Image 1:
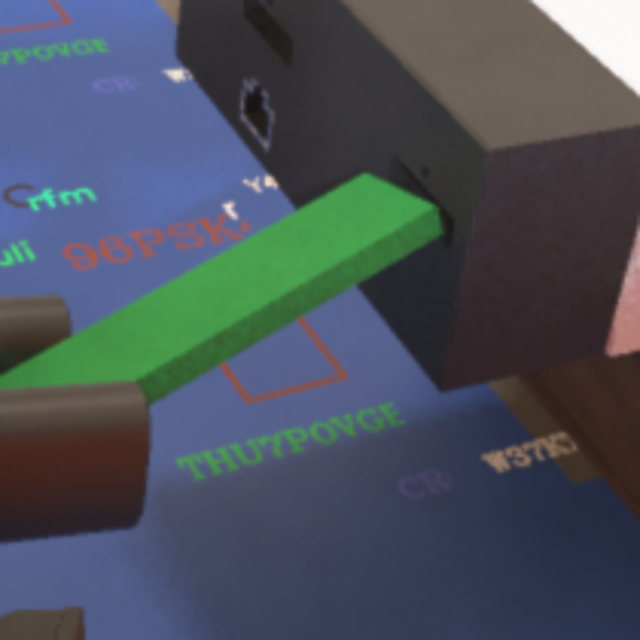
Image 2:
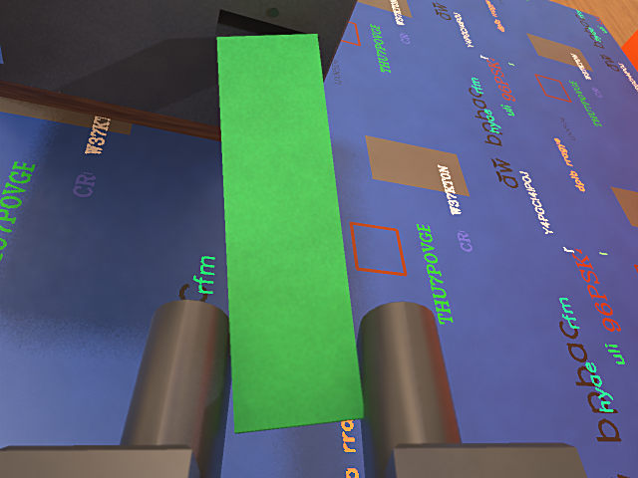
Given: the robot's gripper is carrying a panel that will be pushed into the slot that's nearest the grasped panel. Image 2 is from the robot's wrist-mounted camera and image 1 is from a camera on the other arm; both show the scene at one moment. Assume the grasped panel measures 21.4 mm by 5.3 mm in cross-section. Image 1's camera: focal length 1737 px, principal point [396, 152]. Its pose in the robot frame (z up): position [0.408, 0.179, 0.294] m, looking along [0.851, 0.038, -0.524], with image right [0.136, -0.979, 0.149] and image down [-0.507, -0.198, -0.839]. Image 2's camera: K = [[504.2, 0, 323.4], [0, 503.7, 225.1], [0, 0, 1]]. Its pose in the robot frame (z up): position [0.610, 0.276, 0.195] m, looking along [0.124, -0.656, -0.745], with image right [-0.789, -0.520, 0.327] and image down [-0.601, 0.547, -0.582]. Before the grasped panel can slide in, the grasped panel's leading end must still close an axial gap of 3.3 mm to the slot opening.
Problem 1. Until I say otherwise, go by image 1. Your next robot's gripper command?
Swing the panel's rear end 18 degrees up in the image and 3 degrees toward the camera, pivoting on its leading end. Roll it 16 degrees clockwise, as seen from its rear end. Then guide it straight in.
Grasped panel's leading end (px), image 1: [404, 201]
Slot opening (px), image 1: [420, 200]
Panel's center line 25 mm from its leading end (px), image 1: [284, 270]
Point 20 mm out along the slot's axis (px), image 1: [317, 218]
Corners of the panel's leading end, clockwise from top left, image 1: [366, 172], [436, 206], [443, 232], [373, 197]
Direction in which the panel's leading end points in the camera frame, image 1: [0.79, -0.44, 0.42]
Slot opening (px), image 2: [267, 35]
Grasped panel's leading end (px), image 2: [267, 43]
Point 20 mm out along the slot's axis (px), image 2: [266, 92]
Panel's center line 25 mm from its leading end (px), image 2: [276, 143]
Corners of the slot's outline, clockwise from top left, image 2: [220, 9], [319, 37], [311, 59], [215, 34]
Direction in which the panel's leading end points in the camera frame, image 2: [-0.11, -0.94, 0.33]
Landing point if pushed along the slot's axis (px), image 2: [268, 34]
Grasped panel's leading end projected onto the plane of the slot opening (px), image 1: [420, 198]
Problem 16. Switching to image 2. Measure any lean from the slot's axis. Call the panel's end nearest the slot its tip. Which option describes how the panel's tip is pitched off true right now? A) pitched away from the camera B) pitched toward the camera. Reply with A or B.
B
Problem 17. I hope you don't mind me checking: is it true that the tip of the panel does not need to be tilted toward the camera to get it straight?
Yes
